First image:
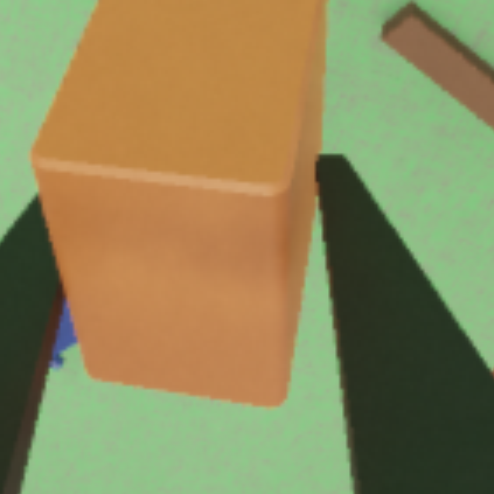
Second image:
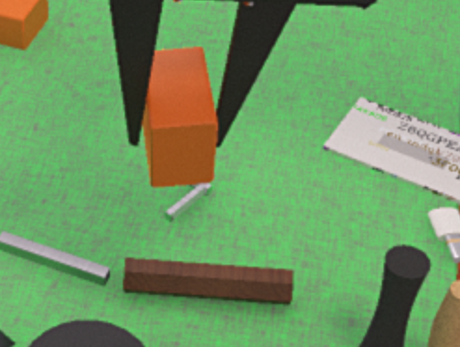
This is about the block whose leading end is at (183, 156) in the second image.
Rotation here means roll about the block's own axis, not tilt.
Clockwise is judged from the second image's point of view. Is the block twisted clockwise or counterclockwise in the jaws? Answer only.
Counterclockwise
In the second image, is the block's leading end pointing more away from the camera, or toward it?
Toward
